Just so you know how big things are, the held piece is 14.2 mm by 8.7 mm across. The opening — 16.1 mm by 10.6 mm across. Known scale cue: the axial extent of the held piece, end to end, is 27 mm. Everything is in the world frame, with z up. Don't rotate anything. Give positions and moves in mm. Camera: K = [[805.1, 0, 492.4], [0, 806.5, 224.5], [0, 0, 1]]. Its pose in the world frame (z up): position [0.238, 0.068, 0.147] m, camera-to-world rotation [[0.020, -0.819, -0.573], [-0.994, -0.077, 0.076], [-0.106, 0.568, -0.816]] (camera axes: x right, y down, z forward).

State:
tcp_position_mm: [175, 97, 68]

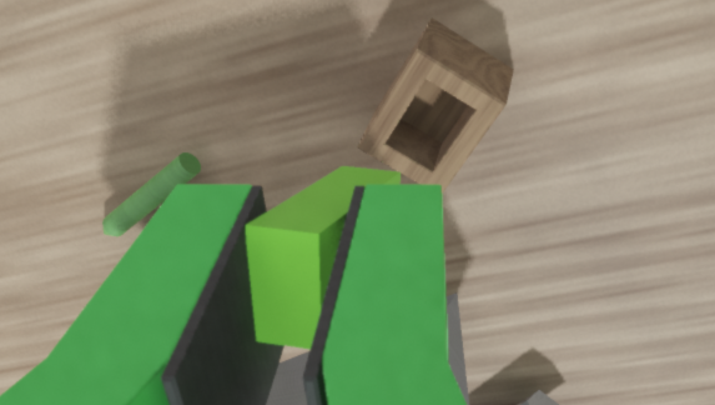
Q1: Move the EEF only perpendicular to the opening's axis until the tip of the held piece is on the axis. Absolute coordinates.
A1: [170, 95, 68]
